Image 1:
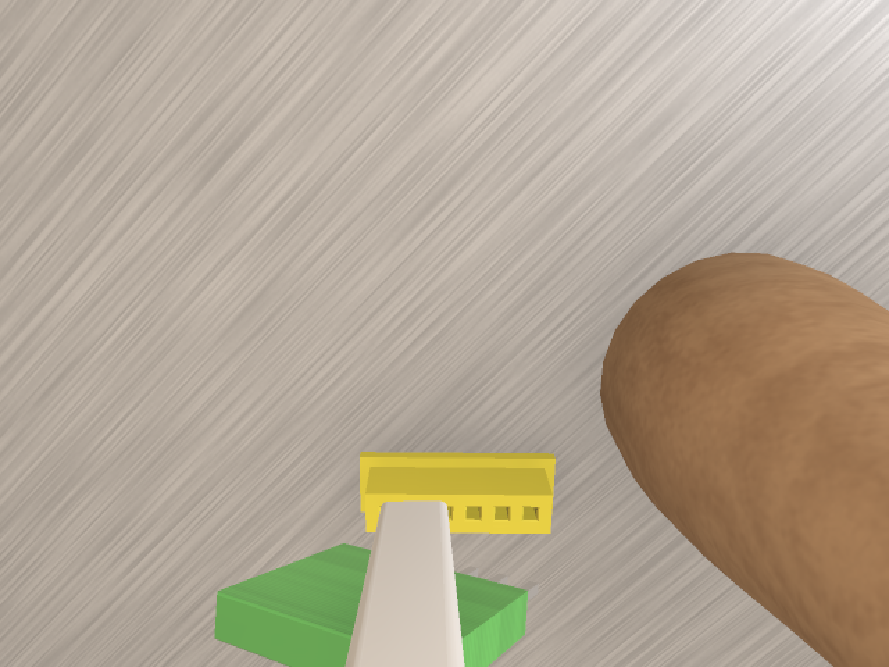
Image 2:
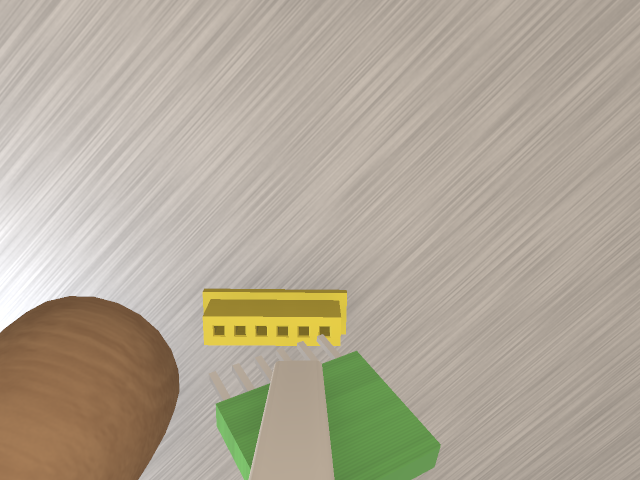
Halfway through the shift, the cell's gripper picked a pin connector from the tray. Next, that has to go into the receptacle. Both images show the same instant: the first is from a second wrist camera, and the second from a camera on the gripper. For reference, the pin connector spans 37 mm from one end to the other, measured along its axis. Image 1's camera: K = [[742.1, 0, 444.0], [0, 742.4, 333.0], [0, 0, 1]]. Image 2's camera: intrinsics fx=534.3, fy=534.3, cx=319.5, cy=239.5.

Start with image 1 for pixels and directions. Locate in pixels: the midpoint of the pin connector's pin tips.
(459, 568)

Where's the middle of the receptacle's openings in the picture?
(458, 514)

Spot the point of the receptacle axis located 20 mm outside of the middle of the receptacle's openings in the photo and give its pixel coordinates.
(463, 581)

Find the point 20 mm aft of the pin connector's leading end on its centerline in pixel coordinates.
(389, 606)

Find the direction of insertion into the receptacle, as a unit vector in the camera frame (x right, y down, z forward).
[-0.01, -0.28, 0.96]

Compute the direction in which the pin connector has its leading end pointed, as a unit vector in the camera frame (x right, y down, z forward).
[0.49, 0.02, 0.87]

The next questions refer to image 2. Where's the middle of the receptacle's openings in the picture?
(272, 331)

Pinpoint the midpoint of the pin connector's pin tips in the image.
(268, 355)

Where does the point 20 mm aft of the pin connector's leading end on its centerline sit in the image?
(316, 422)

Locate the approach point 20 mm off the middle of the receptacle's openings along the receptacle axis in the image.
(265, 374)

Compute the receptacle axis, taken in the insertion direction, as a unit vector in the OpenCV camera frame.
[-0.01, -0.28, 0.96]

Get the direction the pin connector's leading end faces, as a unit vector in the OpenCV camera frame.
[-0.51, -0.48, 0.71]

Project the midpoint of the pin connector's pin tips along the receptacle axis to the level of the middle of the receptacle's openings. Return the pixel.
(273, 326)

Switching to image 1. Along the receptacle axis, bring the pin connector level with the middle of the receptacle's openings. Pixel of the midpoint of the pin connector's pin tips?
(456, 521)

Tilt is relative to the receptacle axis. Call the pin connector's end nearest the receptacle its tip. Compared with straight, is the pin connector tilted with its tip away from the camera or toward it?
It's tilted with its tip away from the camera.

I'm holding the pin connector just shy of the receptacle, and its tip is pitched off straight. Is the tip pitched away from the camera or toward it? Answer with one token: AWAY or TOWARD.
AWAY

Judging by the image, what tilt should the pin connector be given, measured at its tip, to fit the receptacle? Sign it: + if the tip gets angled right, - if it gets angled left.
-29.0°

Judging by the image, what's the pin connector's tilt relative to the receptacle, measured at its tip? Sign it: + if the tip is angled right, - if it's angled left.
29.0°

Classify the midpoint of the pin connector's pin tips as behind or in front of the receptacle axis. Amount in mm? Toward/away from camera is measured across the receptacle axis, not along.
1 mm behind

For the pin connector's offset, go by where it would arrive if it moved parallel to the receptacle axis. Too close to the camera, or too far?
Too far.

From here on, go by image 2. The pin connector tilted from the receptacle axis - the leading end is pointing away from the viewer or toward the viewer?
Toward

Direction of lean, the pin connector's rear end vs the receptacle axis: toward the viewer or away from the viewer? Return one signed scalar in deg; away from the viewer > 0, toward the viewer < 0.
11.6
